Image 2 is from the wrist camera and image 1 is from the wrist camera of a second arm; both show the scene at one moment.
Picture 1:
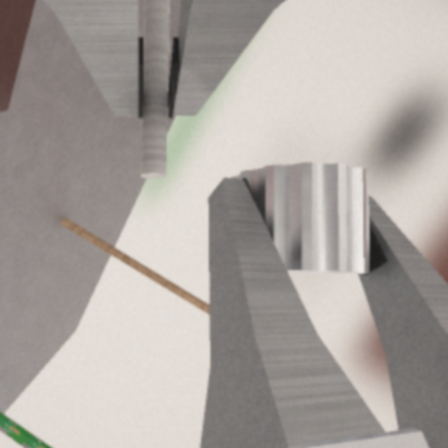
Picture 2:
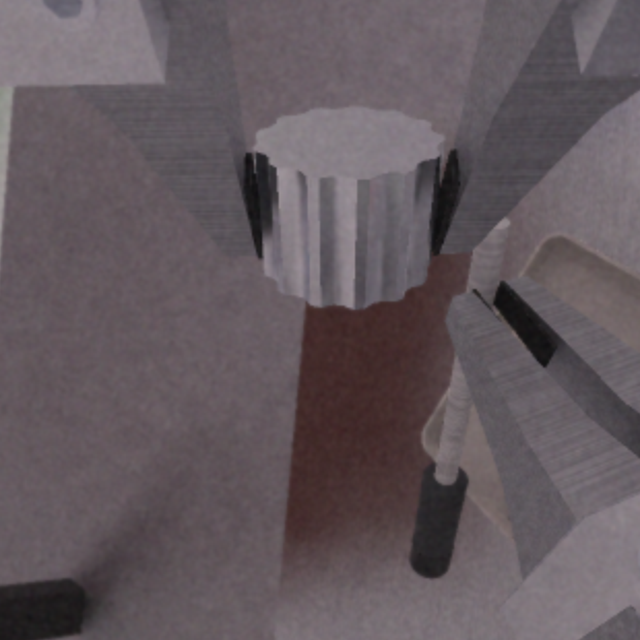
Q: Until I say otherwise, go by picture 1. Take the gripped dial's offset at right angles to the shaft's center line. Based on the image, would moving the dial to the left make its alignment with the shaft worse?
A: No

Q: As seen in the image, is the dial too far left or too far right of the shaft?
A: Too far right
